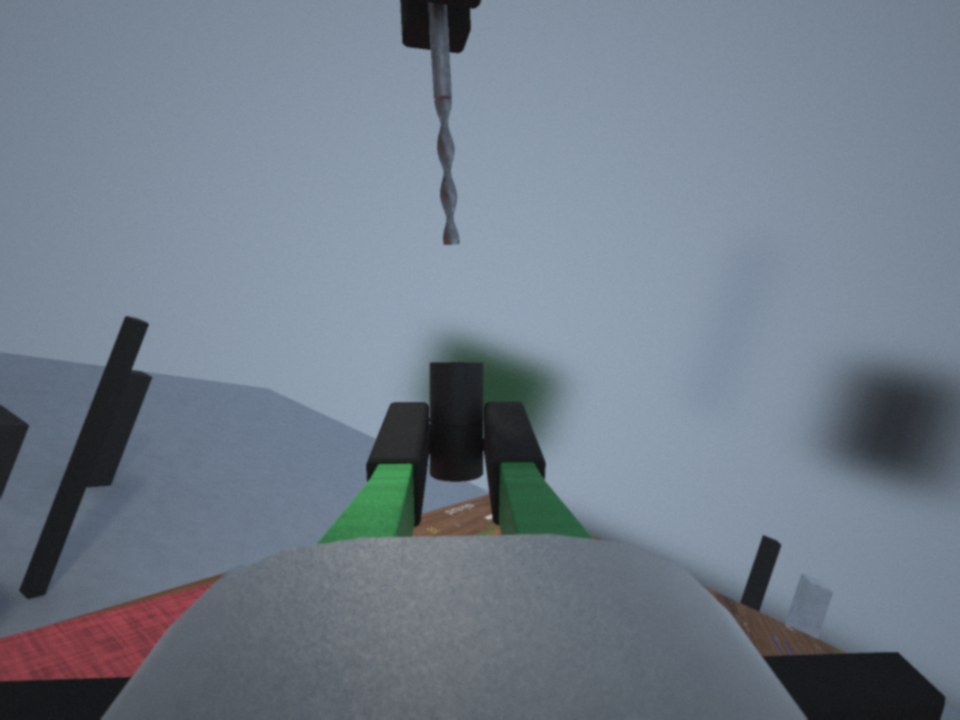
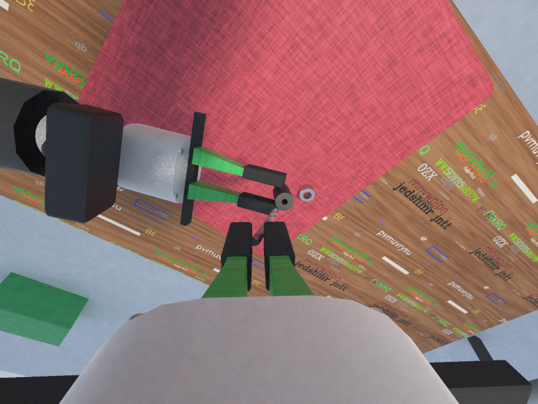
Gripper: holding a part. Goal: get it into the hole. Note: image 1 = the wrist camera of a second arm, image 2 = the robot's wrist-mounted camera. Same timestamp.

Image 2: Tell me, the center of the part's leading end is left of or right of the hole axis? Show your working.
Leading end at (275, 211), hole at (284, 201)
Gap along the axis ≈ 27.1 mm
Pushed straight in, it lands at (272, 197)
Its miss has a component of 10.4 px left
Scale that way ≈ 1.42 px/mm
Offset = 10.4 / 1.42 = 7.3 mm
Answer: left
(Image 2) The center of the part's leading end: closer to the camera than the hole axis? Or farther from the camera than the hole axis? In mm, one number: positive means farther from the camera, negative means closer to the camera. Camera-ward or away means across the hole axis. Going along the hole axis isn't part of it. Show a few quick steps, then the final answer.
Image 2: leading end at (275, 211), hole at (284, 201)
Image 1: leading end at (451, 244), hole at (456, 362)
Let g be the gap along the axis, d the offset away from image 2's camera, and s the offset to the right in image 2
s ≈ -7.4 mm
In image 2 it looks 3.5 mm out along the axis: 0.32 g + 0.94 d + 0.06 s = 3.5
In image 1 it looks 27.0 mm out along the axis: 1.0 g + 0.01 d + 0.01 s = 27.0
Solving: g = 27.1 mm, d = -5.0 mm
Answer: -5.0
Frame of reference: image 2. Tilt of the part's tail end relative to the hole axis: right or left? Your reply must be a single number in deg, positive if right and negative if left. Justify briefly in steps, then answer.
Leading end at (275, 211)
50 mm back along its center line: (257, 238)
If it were straight, that would be at (283, 250)
The difference has a component of 21.9 px left
At about 2.34 px/mm, that's 21.9 / 2.34 = 9.4 mm
Its tail end leans asin(9.4 / 50) = 11° that way, so its leading end points right
Answer: -11
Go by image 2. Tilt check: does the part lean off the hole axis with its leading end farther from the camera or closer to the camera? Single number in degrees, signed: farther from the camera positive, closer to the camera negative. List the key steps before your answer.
Leading end at (275, 211)
50 mm back along its center line: (257, 238)
If it were straight, that would be at (283, 250)
The difference has a component of 17.1 px closer to the camera
At about 2.12 px/mm, that's 17.1 / 2.12 = 8.1 mm
Its tail end leans asin(8.1 / 50) = 9° that way, so its leading end points farther from the camera
Answer: 9
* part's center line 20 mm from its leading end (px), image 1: (446, 150)
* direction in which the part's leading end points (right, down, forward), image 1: [0.05, 0.97, 0.25]
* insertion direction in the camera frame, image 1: [0.00, 1.00, 0.01]
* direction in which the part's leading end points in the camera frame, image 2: [0.18, -0.20, 0.96]
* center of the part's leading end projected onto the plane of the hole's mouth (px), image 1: (451, 362)
